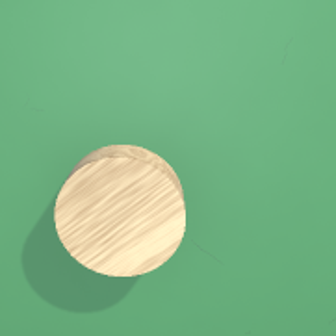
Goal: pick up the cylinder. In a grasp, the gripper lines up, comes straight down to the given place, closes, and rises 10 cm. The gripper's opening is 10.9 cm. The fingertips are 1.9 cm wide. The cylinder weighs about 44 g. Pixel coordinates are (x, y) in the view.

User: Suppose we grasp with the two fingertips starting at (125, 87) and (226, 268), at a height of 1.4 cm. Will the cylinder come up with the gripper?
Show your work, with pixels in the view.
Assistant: Way in: clear.
The fingers overlap it by 0.9 cm from their tips.
They meet a corner or a slope.
That's too steep for friction to hold.
Answer: No.
